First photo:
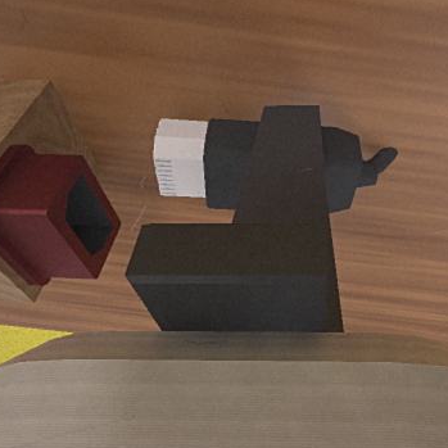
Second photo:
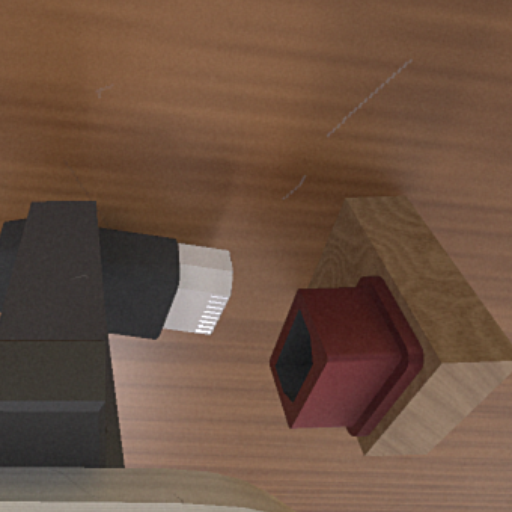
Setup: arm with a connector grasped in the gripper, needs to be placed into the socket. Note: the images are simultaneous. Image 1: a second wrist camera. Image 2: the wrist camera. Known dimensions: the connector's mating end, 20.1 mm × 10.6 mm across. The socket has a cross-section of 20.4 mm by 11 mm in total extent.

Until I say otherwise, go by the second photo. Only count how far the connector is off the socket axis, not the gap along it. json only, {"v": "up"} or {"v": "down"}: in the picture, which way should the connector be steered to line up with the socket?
{"v": "down"}
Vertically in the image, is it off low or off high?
High
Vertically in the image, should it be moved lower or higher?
Lower
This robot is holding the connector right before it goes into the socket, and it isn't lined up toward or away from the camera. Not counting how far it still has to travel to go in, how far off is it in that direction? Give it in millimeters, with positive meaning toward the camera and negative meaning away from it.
-11 mm
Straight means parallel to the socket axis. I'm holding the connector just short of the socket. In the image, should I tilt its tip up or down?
Up
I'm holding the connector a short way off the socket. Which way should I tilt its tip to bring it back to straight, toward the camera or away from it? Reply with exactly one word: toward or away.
toward
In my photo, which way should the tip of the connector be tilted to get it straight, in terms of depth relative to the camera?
Toward the camera
